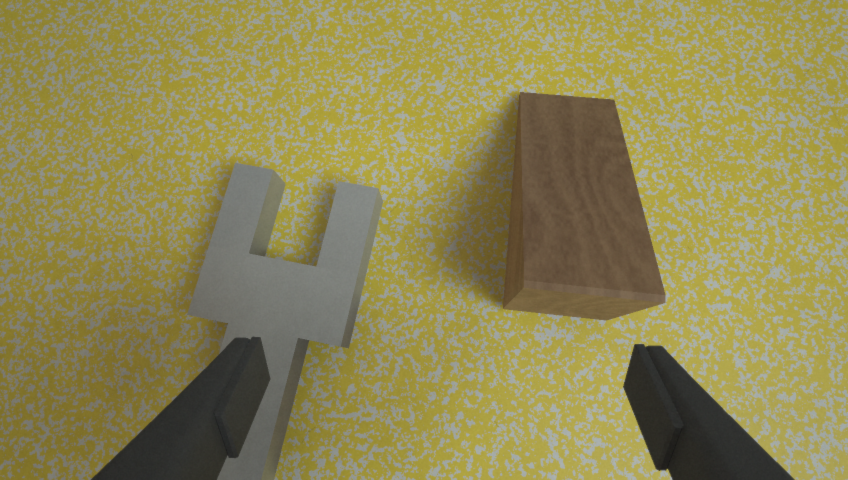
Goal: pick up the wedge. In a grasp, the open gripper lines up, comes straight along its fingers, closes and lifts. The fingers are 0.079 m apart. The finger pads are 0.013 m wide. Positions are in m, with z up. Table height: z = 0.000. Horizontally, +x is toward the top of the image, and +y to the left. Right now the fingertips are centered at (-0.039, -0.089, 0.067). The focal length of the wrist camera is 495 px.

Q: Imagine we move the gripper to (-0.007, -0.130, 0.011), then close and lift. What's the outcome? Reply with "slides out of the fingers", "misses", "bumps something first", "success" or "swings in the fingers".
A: success

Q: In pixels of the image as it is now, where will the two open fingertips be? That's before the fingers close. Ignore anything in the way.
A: (448, 266) and (682, 269)

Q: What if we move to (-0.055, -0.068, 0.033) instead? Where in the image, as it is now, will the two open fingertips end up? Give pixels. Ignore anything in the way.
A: (229, 420) and (511, 428)
